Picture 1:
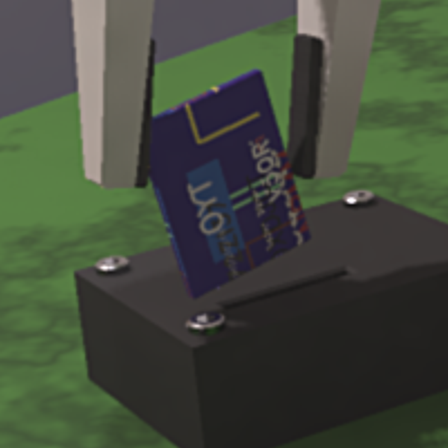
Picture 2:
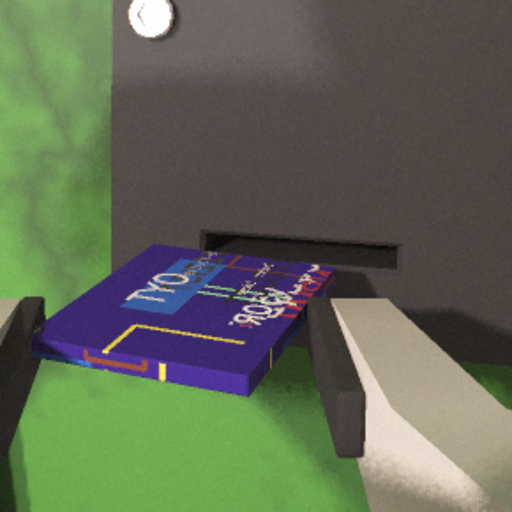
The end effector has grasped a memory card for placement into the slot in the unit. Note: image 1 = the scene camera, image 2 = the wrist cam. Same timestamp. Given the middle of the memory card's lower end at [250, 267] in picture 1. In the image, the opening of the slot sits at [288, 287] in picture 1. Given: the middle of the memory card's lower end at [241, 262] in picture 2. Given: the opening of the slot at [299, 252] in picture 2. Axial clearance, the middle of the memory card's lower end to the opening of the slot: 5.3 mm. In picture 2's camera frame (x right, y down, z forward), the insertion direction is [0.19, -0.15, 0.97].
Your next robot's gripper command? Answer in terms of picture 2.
Swing the memory card's rear end 11° right and 4° to the near side, pivoting on its leading end. Move the memory card 6.4 mm right and 2.1 mm to the near side. Then push it straight in.

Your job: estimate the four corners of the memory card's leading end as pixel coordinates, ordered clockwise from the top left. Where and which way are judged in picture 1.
[188, 297], [305, 236], [311, 239], [194, 300]

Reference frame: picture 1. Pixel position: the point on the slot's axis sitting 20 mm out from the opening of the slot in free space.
[276, 176]

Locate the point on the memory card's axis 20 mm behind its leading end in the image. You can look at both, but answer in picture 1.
[218, 162]

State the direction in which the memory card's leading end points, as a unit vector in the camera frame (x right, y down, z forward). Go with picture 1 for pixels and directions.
[0.28, 0.90, 0.34]

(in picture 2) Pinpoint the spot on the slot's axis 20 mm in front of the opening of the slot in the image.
[283, 309]

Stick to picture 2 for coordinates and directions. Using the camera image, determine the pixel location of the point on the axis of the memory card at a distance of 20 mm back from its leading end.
[179, 320]

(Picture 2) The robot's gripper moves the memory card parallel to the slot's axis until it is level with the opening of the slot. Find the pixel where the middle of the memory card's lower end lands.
[247, 249]

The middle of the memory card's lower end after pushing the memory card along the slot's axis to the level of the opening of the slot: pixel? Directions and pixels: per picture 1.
[254, 297]

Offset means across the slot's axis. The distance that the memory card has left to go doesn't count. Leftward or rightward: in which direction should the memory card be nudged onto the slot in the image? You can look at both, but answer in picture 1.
Rightward

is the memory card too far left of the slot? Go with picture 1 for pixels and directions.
yes
